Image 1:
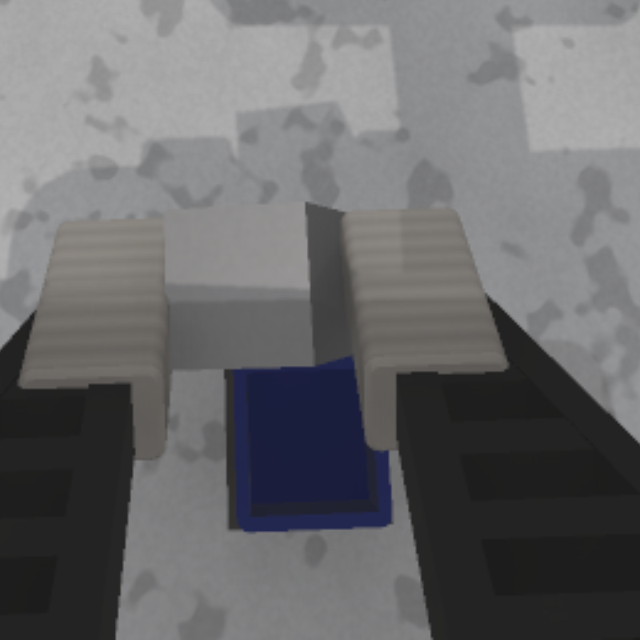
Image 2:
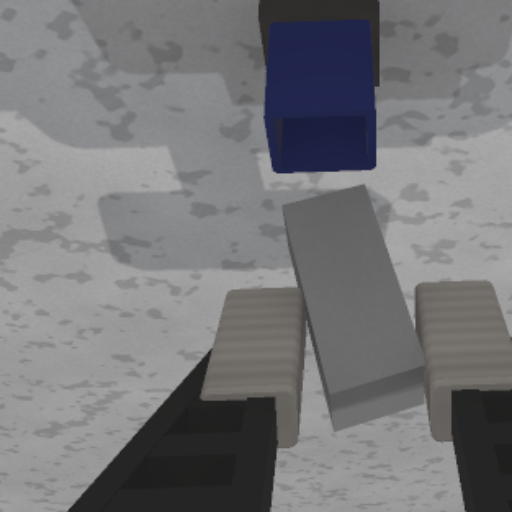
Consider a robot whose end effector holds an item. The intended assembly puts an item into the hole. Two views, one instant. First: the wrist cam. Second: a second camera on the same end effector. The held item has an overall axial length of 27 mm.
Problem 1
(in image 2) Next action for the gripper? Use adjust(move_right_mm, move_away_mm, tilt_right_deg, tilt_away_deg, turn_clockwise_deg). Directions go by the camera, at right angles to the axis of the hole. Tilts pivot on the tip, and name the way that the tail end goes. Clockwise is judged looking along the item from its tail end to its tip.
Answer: adjust(-0.5, -14.1, -14, 4, 0)

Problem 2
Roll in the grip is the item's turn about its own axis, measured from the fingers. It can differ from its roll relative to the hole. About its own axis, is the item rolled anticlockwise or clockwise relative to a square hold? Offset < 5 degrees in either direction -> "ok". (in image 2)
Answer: ok
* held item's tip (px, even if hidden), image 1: (305, 284)
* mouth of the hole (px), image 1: (311, 440)
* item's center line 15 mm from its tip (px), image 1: (270, 284)
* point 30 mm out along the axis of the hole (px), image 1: (324, 459)
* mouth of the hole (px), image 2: (322, 142)
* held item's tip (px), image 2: (325, 217)
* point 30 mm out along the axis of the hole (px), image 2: (322, 364)
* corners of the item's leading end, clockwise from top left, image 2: (281, 205), (364, 183), (366, 228), (288, 249)
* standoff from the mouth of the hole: 3.8 mm
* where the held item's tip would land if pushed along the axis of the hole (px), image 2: (325, 194)
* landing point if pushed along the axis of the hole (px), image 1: (304, 286)

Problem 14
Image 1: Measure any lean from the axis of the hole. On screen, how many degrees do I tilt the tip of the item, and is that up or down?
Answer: 3°, down

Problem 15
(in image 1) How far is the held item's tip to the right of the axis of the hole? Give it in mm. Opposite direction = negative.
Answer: -0.3
